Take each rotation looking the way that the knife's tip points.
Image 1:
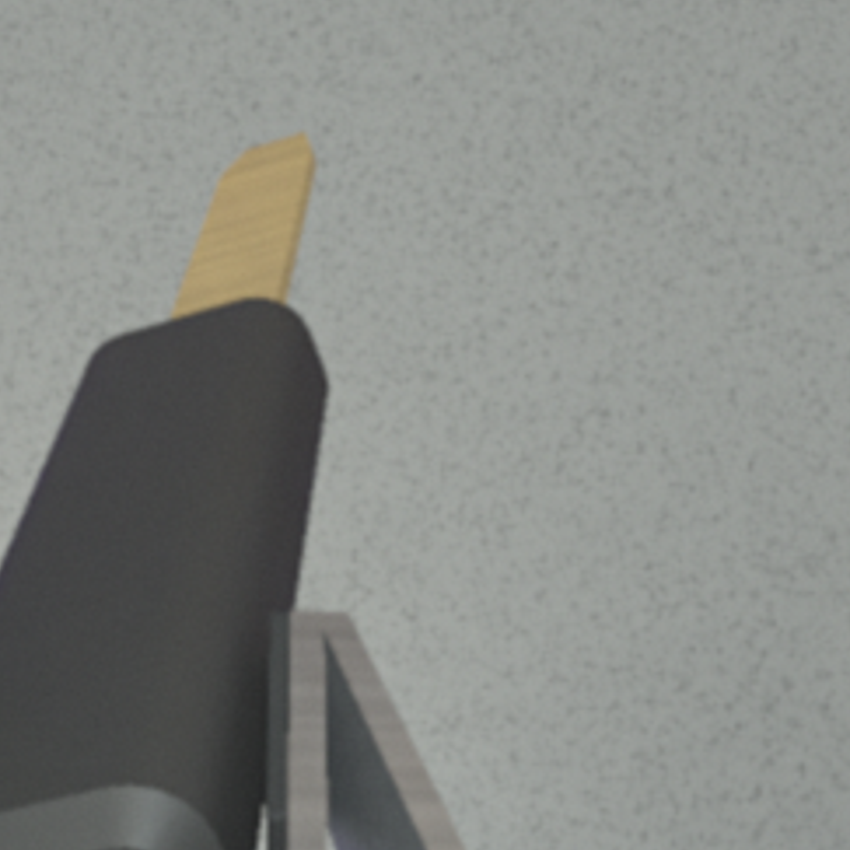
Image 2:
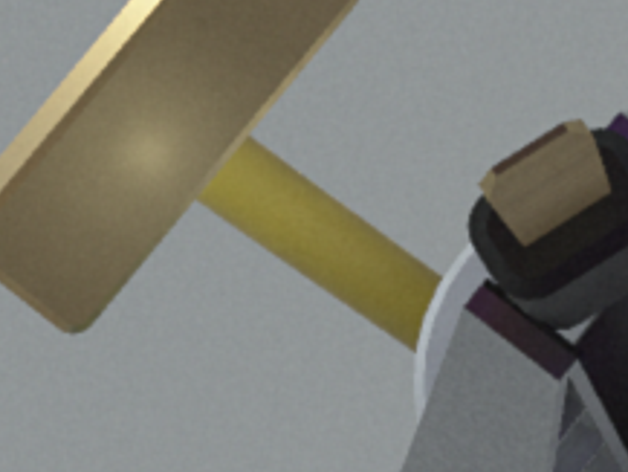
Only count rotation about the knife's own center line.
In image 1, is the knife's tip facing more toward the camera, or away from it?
away
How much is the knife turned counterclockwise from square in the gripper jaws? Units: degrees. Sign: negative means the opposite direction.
+20
